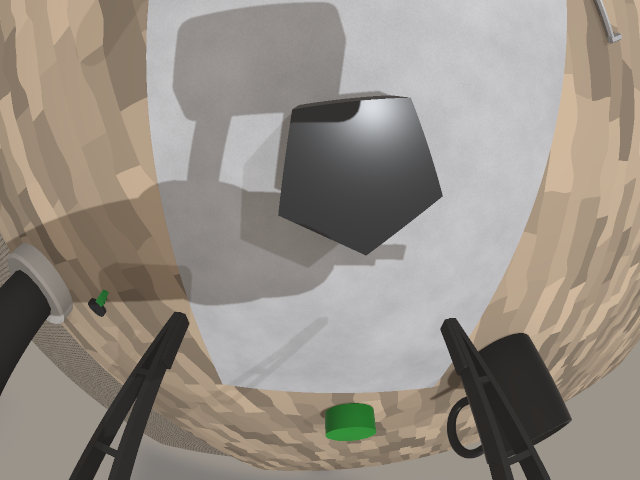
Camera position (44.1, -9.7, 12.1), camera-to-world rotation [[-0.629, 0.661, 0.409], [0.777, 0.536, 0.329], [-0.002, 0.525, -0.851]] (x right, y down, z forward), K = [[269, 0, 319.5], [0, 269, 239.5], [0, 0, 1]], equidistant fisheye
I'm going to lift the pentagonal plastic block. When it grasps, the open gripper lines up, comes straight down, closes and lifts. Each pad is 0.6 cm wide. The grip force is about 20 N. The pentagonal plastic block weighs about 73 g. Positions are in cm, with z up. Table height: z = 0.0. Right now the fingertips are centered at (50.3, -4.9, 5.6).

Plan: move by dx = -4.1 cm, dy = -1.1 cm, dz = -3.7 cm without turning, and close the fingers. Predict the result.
It's held firmly, and lifts cleanly.
